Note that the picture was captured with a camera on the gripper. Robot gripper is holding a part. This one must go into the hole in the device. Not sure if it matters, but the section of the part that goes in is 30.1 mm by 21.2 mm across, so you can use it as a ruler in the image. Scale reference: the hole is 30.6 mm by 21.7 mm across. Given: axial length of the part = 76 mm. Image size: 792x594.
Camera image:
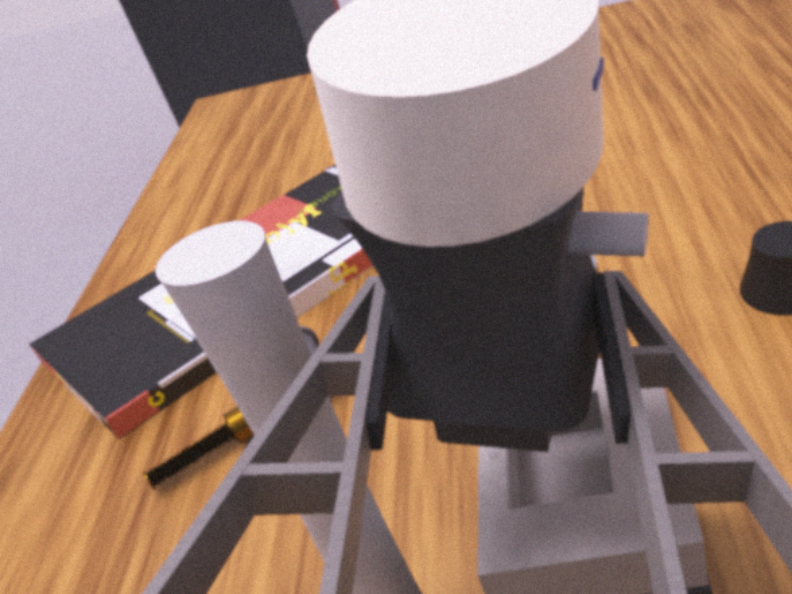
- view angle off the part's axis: 46.4°
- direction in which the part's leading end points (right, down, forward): [0.10, 0.79, 0.60]
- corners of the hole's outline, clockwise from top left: [506, 405], [597, 389], [613, 491], [509, 507]

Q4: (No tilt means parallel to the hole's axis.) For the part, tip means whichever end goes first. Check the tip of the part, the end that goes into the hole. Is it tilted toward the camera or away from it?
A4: Away from it

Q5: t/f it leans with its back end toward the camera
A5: true
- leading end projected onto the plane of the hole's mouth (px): [531, 469]

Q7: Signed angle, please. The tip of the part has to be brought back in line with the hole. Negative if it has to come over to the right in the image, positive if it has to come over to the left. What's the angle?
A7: -5.5°

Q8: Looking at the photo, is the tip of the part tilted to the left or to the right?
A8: To the left.

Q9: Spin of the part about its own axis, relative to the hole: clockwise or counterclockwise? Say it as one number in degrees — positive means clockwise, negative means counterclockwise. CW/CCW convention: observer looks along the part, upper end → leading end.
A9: 13.7

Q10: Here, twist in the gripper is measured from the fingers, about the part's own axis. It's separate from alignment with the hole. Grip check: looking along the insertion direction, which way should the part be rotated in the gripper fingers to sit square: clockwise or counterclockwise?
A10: Counterclockwise

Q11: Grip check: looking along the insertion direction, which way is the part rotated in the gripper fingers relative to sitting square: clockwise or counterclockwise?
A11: Clockwise
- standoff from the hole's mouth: 22.6 mm
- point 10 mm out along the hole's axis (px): [547, 412]

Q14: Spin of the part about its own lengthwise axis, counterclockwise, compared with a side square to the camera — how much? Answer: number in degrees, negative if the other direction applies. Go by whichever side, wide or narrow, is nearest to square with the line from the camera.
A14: -17.8
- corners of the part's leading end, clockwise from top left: [478, 344], [571, 349], [547, 452], [442, 443]
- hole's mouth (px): [556, 445]
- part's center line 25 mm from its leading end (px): [495, 294]
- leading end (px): [510, 393]

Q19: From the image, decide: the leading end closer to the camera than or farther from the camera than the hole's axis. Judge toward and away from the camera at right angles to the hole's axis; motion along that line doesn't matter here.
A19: closer

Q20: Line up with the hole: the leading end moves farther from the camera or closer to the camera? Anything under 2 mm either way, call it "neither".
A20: farther
